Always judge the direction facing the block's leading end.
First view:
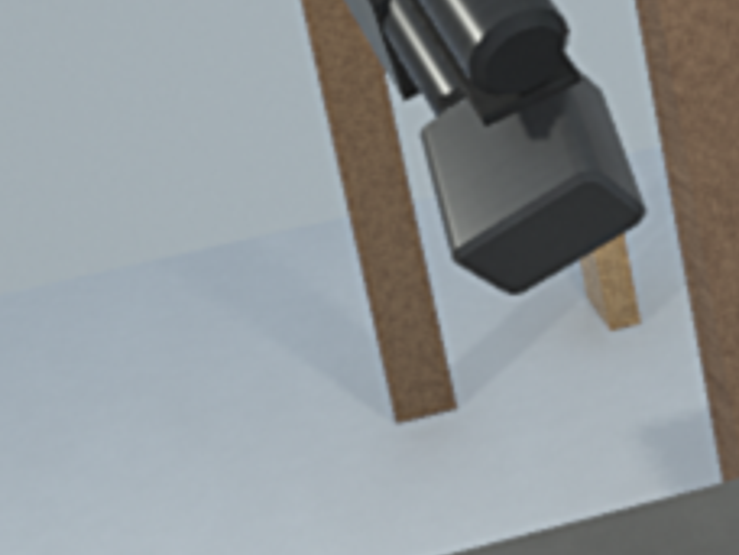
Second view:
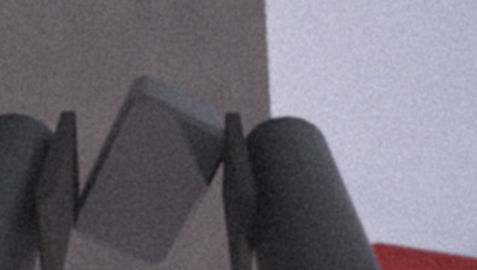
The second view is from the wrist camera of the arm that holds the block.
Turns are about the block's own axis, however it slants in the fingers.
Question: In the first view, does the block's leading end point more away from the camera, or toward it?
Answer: toward
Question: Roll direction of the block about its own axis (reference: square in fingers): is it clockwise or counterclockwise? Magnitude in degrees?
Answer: counterclockwise, 26 degrees
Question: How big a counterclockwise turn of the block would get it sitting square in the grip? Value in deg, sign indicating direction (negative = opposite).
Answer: -26
